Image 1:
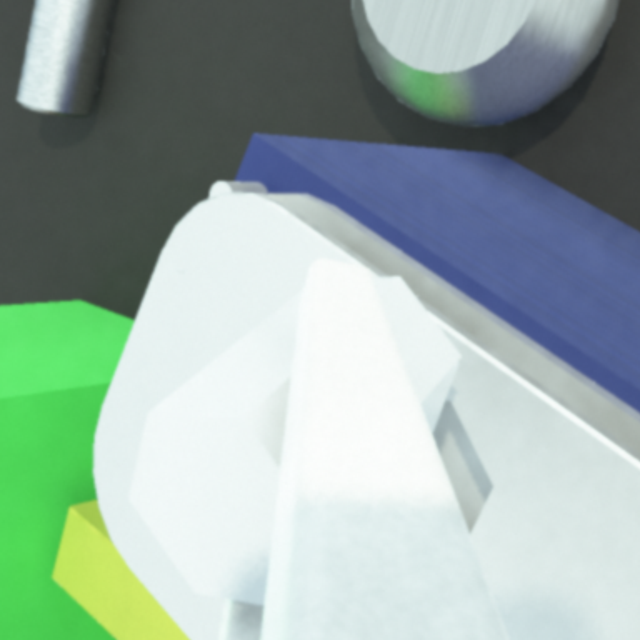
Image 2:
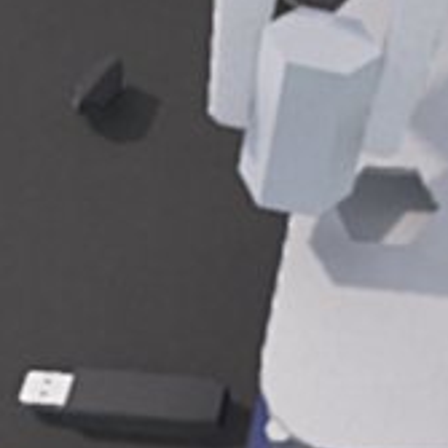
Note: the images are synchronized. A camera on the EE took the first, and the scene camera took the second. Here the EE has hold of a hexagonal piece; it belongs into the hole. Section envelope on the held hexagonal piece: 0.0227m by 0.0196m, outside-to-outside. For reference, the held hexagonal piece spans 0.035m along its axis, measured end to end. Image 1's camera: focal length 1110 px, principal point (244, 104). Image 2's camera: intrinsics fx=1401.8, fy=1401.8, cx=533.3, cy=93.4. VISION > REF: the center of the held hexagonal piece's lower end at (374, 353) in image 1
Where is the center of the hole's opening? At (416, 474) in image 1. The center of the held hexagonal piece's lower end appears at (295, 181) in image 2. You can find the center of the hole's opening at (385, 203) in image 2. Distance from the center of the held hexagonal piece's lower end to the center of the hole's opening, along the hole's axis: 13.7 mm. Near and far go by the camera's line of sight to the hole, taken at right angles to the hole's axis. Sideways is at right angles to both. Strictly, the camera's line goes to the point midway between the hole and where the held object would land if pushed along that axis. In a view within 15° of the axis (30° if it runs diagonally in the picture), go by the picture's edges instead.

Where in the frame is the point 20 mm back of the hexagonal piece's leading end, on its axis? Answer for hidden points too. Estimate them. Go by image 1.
(293, 434)

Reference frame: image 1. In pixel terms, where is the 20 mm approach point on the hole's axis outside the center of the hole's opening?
(320, 503)

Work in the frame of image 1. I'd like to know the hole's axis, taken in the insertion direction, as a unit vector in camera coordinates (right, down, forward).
[0.68, 0.08, 0.73]

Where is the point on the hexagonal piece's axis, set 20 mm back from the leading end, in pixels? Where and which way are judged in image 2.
(311, 101)

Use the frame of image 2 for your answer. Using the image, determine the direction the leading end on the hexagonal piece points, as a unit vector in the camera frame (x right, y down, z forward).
[-0.25, 0.80, 0.54]

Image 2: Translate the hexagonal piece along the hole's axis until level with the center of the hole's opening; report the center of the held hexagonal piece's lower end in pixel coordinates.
(303, 220)

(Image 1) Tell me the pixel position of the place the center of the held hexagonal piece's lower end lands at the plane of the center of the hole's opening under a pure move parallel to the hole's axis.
(436, 344)

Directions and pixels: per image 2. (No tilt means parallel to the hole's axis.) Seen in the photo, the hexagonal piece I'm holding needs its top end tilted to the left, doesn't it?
Yes

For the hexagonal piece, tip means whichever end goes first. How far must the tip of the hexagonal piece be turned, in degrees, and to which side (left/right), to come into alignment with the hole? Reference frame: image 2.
17 degrees, right

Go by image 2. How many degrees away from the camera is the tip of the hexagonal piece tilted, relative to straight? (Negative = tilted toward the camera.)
-13°

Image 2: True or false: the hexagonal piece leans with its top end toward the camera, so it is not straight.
False

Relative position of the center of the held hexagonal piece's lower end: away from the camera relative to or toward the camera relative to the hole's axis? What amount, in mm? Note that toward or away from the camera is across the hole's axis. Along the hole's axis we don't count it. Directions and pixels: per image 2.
0.3 mm toward

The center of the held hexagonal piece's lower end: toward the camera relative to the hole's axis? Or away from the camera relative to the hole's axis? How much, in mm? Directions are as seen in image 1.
8.2 mm toward

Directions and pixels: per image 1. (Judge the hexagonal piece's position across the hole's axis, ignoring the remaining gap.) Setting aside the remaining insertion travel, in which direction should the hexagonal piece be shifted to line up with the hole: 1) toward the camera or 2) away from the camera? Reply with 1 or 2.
2

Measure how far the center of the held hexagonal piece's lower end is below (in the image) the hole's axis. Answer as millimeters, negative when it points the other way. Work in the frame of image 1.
-15.3
